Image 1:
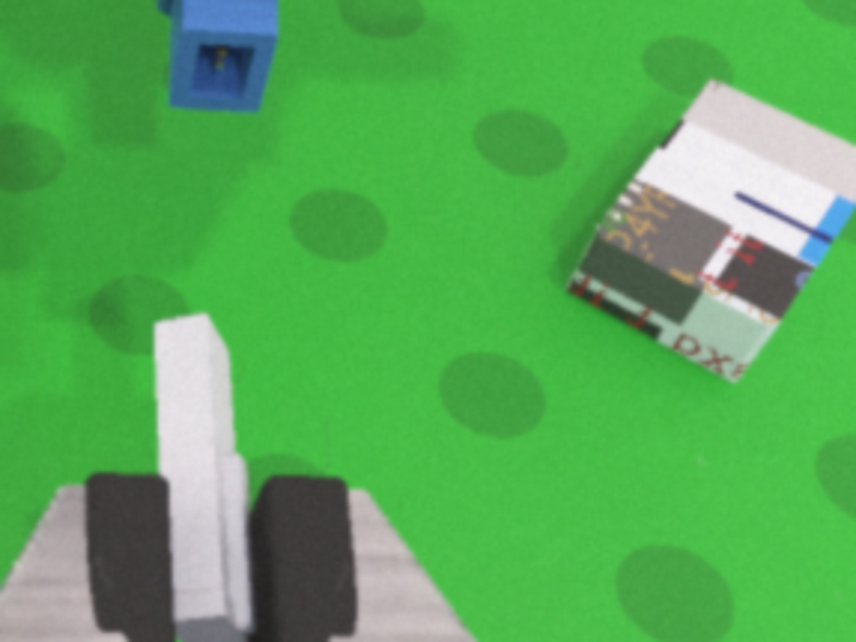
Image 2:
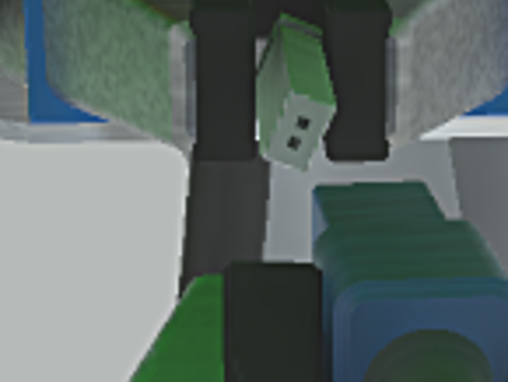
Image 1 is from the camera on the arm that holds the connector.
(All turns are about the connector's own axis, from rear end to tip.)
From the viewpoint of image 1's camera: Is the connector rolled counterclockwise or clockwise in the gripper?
Counterclockwise

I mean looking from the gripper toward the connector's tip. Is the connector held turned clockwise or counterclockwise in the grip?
Counterclockwise
